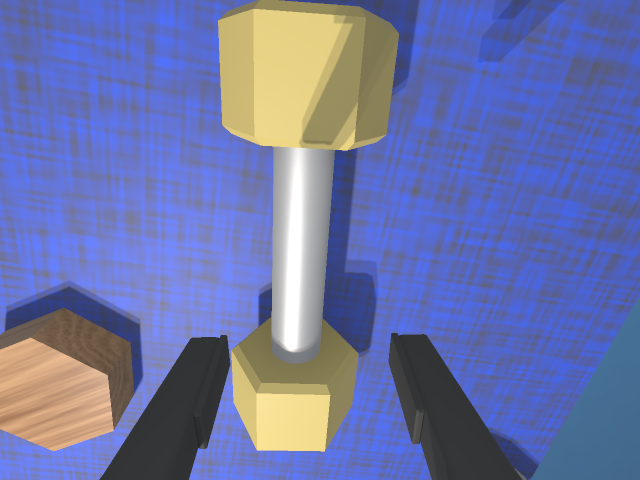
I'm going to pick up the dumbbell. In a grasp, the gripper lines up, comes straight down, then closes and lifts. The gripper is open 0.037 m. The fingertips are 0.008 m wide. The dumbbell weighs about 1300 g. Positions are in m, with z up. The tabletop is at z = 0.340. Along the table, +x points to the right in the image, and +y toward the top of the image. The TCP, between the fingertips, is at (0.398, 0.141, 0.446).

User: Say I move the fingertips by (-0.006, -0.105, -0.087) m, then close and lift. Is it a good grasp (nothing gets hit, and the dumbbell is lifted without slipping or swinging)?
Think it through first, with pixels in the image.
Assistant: Open fingertips: (267, 398) and (333, 397)
Their height above the table: 0.019 m
Way in: a finger hits the dumbbell at (258, 449).
Answer: No.

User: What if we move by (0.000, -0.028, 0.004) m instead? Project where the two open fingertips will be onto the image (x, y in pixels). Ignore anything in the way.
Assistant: (236, 451) and (384, 448)

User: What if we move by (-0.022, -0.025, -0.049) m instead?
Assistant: (201, 318) and (300, 317)

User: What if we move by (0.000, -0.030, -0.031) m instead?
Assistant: (255, 361) and (364, 359)

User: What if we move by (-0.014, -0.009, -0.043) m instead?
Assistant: (216, 289) and (323, 288)

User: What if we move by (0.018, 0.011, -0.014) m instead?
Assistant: (306, 277) and (450, 276)

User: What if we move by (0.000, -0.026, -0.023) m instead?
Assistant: (251, 366) and (368, 364)

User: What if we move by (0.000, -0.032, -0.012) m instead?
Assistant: (247, 409) and (373, 406)

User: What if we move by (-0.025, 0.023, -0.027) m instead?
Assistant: (147, 216) and (284, 216)
